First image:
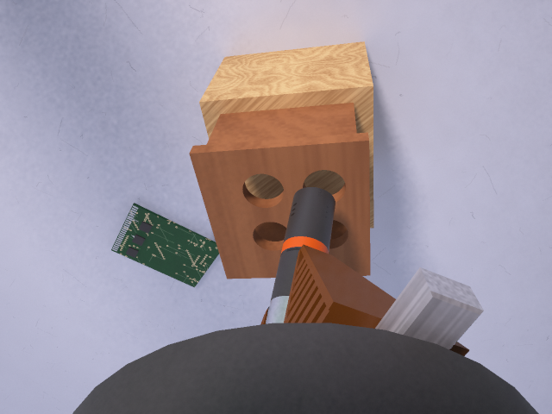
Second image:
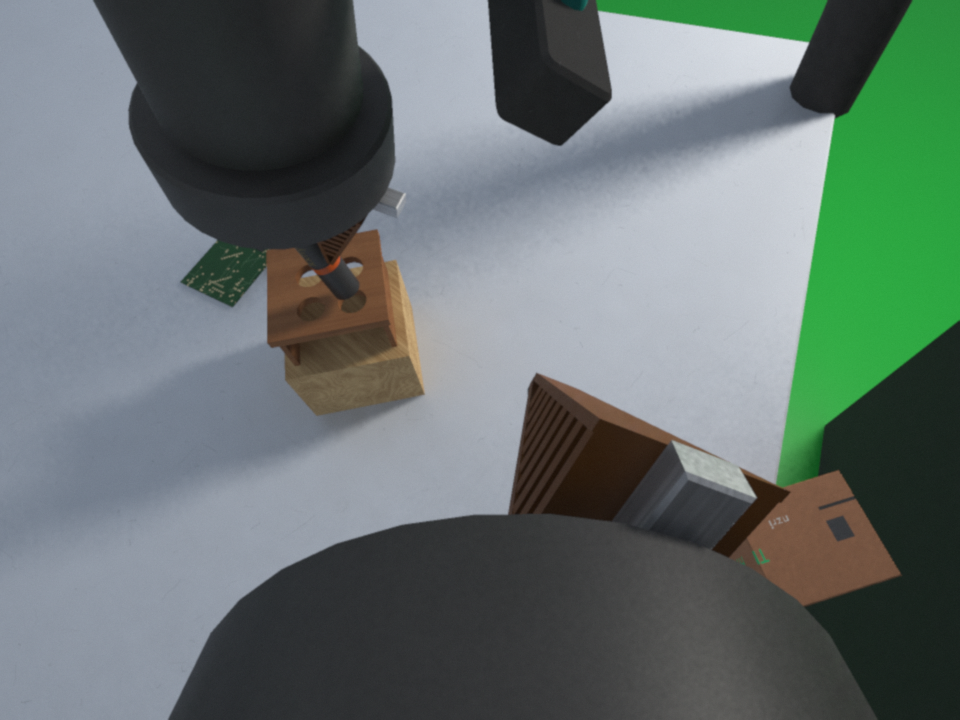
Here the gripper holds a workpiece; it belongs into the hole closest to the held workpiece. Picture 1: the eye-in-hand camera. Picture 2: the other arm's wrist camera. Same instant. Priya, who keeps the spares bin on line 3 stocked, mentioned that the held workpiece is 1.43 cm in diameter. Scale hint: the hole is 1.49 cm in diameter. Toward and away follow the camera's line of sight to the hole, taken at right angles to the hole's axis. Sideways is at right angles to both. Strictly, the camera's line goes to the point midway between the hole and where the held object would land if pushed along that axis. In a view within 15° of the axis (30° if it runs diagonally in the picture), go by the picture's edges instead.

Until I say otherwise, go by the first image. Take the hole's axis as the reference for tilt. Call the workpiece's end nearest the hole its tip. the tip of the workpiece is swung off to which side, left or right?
right
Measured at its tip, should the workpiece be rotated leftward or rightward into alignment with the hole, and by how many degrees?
Leftward, 6°
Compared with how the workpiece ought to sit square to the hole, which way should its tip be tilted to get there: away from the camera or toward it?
Away from the camera
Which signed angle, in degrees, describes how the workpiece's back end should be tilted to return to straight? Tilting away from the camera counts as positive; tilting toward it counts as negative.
-13°
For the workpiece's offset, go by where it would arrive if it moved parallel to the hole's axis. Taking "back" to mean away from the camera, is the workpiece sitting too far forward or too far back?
too far back
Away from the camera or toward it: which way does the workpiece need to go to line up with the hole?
toward
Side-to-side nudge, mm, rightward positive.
3 mm
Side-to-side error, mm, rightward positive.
-3 mm
